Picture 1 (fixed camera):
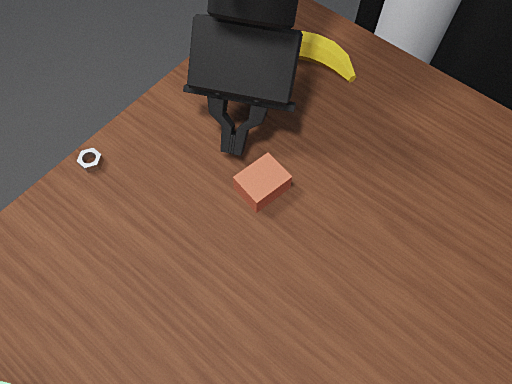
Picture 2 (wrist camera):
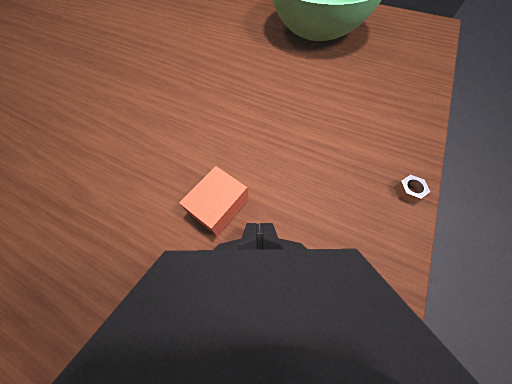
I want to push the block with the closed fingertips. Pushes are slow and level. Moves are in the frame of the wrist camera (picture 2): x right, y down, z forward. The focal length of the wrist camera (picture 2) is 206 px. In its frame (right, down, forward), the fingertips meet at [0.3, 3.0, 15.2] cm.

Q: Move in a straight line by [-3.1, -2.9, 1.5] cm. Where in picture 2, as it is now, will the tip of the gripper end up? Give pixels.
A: [221, 194]

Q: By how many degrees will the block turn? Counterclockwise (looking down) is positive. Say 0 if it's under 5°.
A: 31

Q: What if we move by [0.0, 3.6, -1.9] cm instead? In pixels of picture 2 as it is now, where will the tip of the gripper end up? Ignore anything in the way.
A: [260, 293]

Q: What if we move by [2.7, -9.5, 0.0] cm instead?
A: [295, 104]
